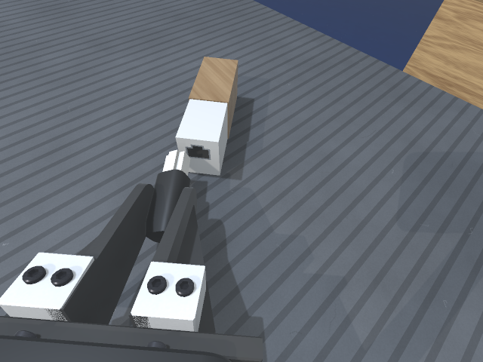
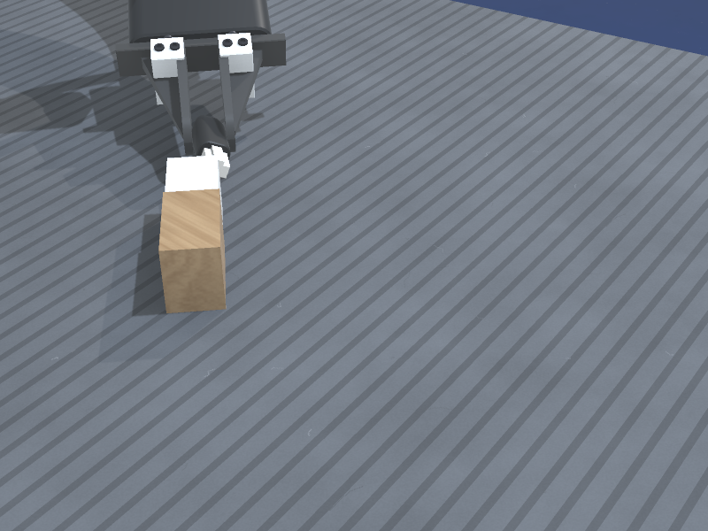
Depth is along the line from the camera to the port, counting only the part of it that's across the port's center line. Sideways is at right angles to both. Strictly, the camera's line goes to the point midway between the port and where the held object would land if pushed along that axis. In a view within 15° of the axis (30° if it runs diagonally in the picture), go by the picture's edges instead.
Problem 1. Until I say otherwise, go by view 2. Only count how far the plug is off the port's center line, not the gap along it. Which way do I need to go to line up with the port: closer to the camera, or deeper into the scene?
Deeper into the scene.
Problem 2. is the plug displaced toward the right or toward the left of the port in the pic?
toward the right
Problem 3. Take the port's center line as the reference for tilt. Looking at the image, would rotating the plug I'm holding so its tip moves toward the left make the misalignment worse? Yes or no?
No
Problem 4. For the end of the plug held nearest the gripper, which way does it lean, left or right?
left
